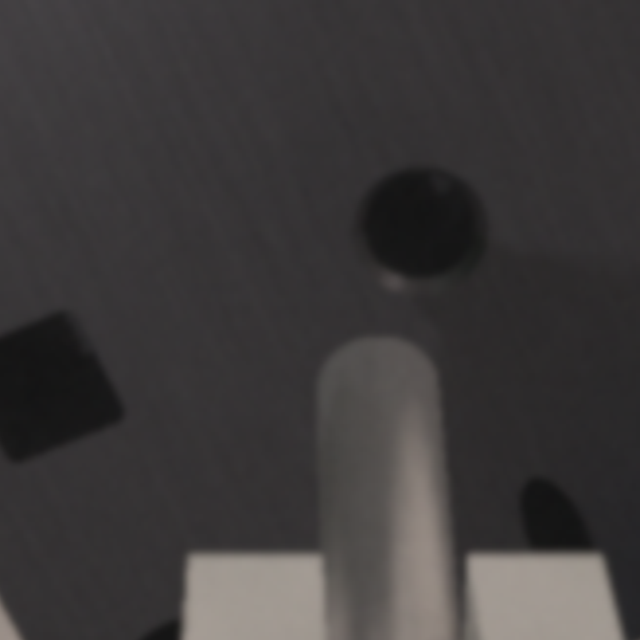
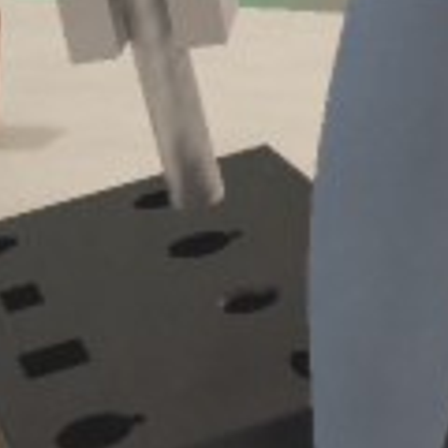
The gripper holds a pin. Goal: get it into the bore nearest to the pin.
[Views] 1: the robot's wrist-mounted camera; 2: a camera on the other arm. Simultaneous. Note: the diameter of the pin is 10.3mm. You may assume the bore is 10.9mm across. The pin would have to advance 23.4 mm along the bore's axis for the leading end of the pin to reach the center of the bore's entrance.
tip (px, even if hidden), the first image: [377, 377]
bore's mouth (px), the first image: [420, 231]
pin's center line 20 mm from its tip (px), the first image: [385, 530]
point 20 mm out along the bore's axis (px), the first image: [432, 314]
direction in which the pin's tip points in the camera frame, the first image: [-0.01, -0.51, 0.86]
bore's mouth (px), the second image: [249, 299]
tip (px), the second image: [199, 201]
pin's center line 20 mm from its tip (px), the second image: [176, 111]
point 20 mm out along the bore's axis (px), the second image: [229, 206]
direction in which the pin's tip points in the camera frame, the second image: [0.17, 0.84, 0.52]
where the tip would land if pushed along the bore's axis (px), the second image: [222, 311]
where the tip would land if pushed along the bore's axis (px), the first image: [369, 274]

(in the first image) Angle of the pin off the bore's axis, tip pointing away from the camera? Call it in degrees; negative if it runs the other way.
-11

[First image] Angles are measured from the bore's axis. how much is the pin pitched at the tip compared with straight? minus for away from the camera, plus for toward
+11°

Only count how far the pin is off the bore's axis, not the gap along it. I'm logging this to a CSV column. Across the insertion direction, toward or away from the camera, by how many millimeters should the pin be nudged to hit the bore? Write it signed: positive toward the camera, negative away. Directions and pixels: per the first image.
3.8

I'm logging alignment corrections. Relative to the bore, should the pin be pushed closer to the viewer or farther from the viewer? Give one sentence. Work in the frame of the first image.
It should be pushed closer to the viewer.

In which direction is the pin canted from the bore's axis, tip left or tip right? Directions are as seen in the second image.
right

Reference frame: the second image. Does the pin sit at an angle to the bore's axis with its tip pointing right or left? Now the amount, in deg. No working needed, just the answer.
right, 2°

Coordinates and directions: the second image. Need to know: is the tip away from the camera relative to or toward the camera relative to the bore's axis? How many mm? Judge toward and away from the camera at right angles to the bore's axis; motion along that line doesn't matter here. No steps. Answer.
toward, 3.4 mm

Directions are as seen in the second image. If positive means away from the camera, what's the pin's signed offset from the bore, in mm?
-3.4 mm

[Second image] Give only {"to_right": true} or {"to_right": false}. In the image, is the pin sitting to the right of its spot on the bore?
{"to_right": false}

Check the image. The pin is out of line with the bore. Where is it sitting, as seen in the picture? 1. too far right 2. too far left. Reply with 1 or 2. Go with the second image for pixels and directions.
2
